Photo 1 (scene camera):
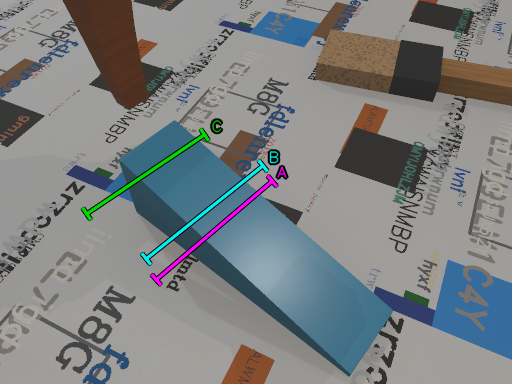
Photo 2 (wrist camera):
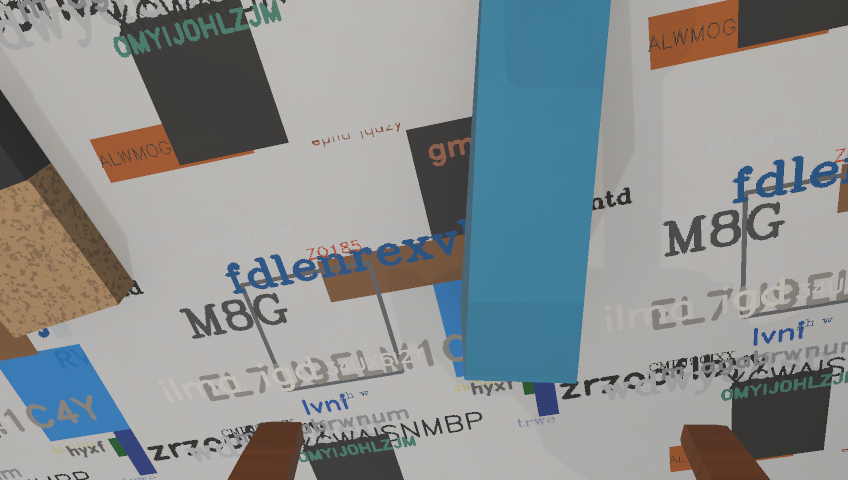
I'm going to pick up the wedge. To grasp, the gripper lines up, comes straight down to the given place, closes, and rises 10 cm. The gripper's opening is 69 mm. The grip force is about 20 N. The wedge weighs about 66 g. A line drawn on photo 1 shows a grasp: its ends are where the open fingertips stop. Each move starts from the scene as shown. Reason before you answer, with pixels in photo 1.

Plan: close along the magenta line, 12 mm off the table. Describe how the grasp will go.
Open fingertips: [156, 279] and [272, 181]
Way in: clear.
The fingers overlap it by 13 mm from their tips.
Width at the pads: 31 mm
Once gripped, the pads press on it head-on.
Weight: about 66 g
Center of mass: [223, 222], 0 mm horizontally from the middle of where it's gripped
The pads can hold that.
Answer: It's held firmly, and lifts cleanly.

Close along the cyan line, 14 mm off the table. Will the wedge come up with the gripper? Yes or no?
Open fingertips: [146, 258] and [263, 165]
Way in: clear.
The fingers overlap it by 13 mm from their tips.
Width at the pads: 31 mm
Once gripped, the pads press on it head-on.
Weight: about 66 g
Center of mass: [223, 222], 9 mm horizontally from the middle of where it's gripped
The pads can hold that.
Answer: Yes
